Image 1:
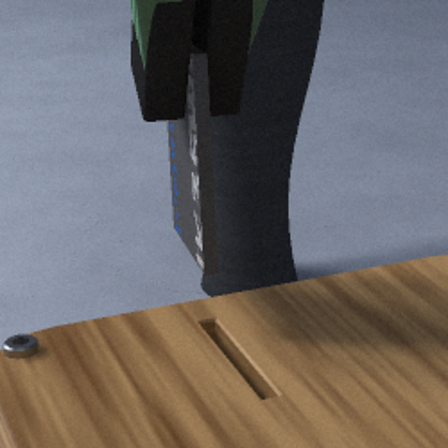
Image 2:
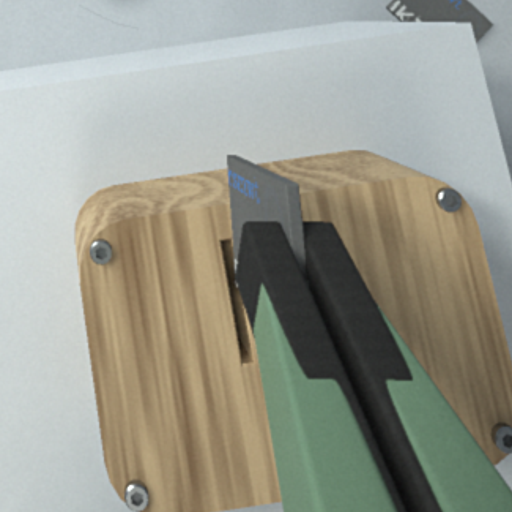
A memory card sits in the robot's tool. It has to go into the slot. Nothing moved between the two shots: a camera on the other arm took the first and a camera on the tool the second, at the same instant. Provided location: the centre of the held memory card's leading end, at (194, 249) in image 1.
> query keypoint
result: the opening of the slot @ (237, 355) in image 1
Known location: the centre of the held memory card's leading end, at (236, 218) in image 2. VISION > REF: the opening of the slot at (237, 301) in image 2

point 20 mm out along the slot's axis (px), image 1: (236, 225)
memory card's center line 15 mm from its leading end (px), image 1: (189, 154)
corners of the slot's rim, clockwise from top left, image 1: (200, 321), (215, 318), (279, 394), (262, 398)
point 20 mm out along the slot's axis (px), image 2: (273, 356)
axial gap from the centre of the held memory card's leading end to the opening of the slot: 8.5 mm
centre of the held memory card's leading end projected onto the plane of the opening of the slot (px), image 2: (223, 204)
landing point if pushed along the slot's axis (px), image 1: (195, 300)

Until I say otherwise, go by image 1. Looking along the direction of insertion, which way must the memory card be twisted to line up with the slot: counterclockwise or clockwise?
counterclockwise

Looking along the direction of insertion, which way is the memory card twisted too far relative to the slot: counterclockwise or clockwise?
clockwise

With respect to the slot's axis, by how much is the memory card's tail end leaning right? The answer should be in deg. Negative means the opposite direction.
-2

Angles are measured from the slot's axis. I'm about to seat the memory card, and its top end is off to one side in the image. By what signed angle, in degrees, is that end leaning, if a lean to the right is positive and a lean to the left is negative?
-2°

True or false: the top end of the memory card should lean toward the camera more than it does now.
True

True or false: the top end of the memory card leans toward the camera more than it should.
False

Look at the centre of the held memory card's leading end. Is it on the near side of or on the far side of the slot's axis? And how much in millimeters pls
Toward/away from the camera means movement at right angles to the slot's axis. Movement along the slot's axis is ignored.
18.5 mm to the far side
